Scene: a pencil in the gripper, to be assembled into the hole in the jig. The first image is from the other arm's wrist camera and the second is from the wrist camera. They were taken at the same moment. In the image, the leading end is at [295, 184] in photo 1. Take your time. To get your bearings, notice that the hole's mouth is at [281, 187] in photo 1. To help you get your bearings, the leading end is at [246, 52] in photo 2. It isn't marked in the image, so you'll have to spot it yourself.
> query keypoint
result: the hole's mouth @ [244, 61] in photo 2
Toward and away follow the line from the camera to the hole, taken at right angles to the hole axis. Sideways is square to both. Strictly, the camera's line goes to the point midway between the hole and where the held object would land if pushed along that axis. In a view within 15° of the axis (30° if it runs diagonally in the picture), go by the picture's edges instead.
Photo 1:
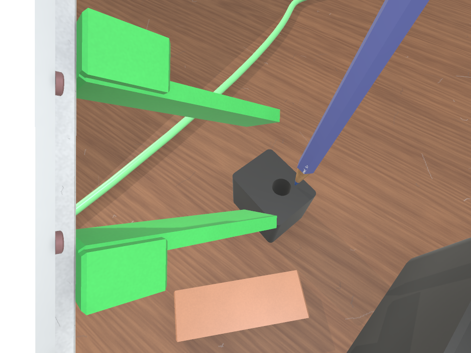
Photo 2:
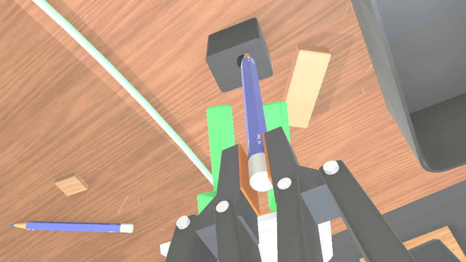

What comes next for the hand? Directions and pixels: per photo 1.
Tilt the pencil's back end 4 degrees to the left and 3 degrees nearer to the camera, pivoting on its leading end. Move the pencil 6.8 mm to the left and 4.0 mm nearer to the camera. Then push it straight in.
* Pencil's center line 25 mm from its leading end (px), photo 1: [309, 161]
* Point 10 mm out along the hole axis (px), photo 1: [284, 179]
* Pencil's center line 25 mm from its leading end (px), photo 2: [248, 66]
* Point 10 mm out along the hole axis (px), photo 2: [244, 68]
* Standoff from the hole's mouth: 1.3 mm
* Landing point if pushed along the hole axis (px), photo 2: [246, 51]
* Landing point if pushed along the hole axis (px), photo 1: [294, 185]

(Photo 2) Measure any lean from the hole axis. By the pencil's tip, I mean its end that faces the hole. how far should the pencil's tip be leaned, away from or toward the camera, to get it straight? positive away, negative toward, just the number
-5°
